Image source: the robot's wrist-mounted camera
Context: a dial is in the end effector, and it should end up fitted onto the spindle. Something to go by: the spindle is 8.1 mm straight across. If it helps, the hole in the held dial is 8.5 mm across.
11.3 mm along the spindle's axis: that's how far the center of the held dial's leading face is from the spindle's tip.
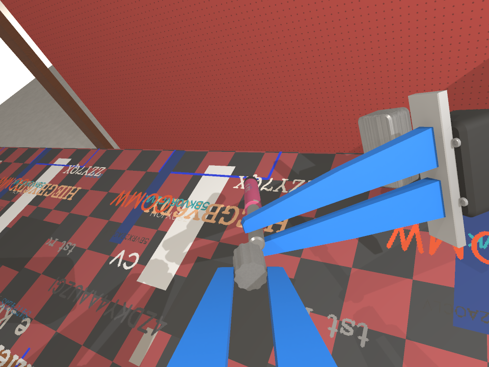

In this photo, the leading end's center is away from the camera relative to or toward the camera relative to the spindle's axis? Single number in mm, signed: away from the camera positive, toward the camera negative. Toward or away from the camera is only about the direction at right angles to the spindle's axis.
-0.4

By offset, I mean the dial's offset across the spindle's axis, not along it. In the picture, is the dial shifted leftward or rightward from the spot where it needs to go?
It's shifted leftward.

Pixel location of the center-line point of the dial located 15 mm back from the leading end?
(250, 275)

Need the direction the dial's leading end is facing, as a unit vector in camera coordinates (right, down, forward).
[-0.07, -0.35, 0.93]

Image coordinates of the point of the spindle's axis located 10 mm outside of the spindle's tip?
(257, 254)

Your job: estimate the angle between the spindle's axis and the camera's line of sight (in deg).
25.1°

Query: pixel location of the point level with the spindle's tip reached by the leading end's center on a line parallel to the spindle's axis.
(247, 244)
